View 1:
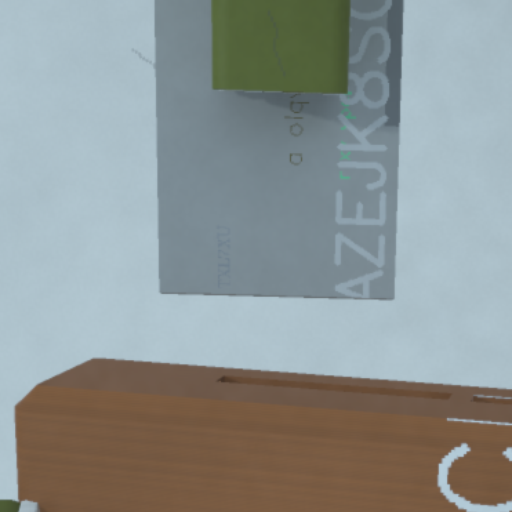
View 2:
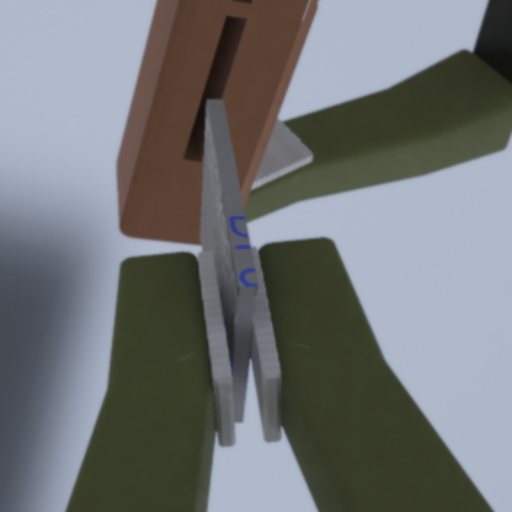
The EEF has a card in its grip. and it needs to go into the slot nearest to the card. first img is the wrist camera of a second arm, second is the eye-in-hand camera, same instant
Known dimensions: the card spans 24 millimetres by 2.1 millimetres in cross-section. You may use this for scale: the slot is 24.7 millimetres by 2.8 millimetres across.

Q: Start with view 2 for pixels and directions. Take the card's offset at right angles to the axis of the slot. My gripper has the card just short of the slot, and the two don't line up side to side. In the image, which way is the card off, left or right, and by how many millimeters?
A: Left, 2.0 mm
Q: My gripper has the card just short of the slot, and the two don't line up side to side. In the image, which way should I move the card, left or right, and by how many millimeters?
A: Right, 2.0 mm
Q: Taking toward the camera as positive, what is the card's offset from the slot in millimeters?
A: -5.7 mm
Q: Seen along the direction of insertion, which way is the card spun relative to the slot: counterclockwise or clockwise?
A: It's spun counterclockwise.
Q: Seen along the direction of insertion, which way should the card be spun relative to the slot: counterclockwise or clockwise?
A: It should be spun clockwise.
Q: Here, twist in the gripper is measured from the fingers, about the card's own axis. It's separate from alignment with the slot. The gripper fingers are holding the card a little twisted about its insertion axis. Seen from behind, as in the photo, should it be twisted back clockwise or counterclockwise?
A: Counterclockwise
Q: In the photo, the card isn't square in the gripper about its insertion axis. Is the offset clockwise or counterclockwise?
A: Clockwise
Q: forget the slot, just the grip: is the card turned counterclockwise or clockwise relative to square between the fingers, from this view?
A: clockwise
